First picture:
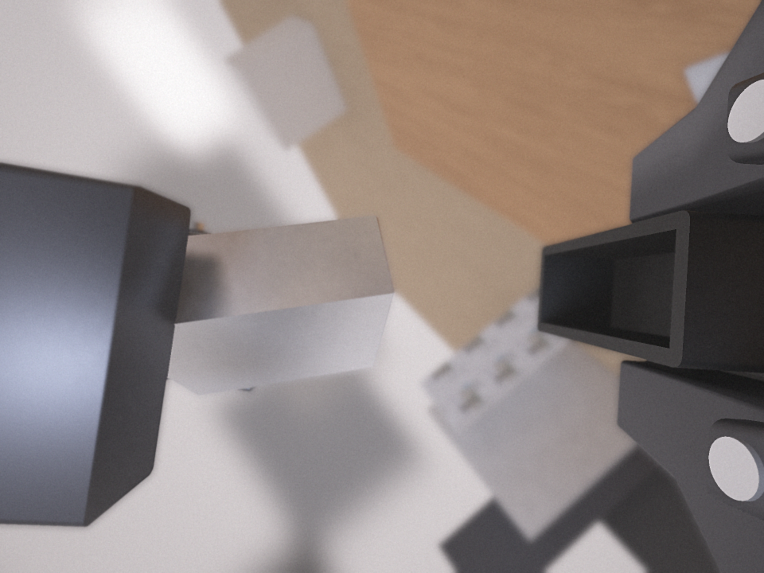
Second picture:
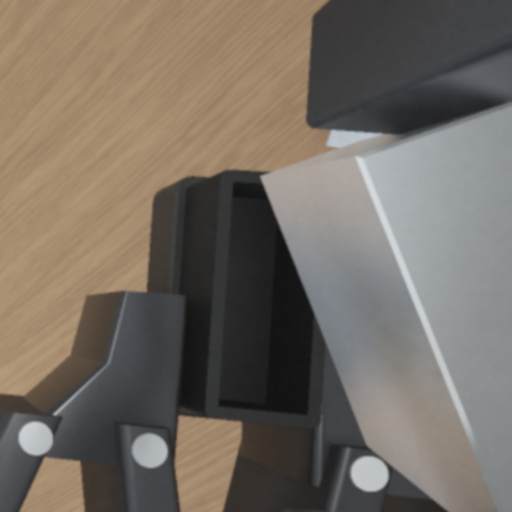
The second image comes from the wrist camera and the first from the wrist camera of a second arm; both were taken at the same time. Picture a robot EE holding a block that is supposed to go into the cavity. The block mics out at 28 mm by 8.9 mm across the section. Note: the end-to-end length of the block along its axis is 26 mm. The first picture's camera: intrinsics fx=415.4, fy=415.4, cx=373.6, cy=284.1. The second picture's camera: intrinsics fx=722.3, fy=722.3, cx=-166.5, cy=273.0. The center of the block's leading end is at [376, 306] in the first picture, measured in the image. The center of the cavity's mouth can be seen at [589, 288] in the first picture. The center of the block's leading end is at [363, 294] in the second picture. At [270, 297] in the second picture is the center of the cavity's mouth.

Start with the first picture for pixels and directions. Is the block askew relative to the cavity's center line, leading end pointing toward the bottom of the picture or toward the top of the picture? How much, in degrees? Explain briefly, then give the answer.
Leading end at [376, 306]
20 mm back along its center line: [215, 329]
If it were straight, that would be at [220, 296]
The difference has a component of 32.0 px toward the bottom of the picture
At about 8.0 px/mm, that's 32.0 / 8.0 = 4.0 mm
Its rear end leans asin(4.0 / 20) = 12° that way, so its leading end points toward the top of the picture
=> up, 12°
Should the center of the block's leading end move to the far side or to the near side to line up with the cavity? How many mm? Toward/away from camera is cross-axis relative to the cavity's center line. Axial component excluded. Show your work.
The first picture: leading end at [376, 306], cavity at [589, 288]
The second picture: leading end at [363, 294], cavity at [270, 297]
Let g be the gap along the axis, d the offset away from the first picture's camera, and s the offset downward in the first picture
s ≈ 4.1 mm
In the first picture it looks 24.1 mm out along the axis: 0.89 g + 0.46 d - 0.02 s = 24.1
In the second picture it looks 0.1 mm across the axis (down is positive): -0.99 d - 0.12 s = 0.1
Solving: g = 27.5 mm, d = -0.6 mm
=> far side, 0.6 mm
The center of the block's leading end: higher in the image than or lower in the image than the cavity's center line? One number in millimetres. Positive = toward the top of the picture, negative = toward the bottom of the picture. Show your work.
Leading end at [376, 306], cavity at [589, 288]
Gap along the axis ≈ 27.5 mm
Pushed straight in, it lands at [589, 320]
Its miss has a component of 31.4 px toward the bottom of the picture
Scale that way ≈ 7.75 px/mm
Offset = 31.4 / 7.75 = 4.1 mm
=> -4.1
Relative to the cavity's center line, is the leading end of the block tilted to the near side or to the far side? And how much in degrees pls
far side, 8°
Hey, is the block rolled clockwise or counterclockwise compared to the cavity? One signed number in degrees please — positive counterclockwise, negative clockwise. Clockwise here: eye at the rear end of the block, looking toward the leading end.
25
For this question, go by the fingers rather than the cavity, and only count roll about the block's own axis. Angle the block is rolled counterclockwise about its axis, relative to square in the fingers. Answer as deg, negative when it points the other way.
24
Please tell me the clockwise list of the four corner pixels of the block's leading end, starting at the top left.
[378, 214], [396, 292], [374, 367], [364, 313]
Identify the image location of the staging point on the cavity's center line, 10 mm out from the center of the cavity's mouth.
[512, 283]
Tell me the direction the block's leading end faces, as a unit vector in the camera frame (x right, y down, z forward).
[0.98, -0.13, 0.14]
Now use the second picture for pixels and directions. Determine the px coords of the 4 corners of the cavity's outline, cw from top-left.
[233, 181], [321, 187], [307, 415], [218, 406]
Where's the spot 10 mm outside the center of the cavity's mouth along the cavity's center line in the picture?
[310, 295]
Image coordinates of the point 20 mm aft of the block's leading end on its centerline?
[469, 324]
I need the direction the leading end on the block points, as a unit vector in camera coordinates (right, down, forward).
[0.32, -0.08, 0.94]
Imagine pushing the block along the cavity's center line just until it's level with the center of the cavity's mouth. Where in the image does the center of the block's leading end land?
[237, 298]
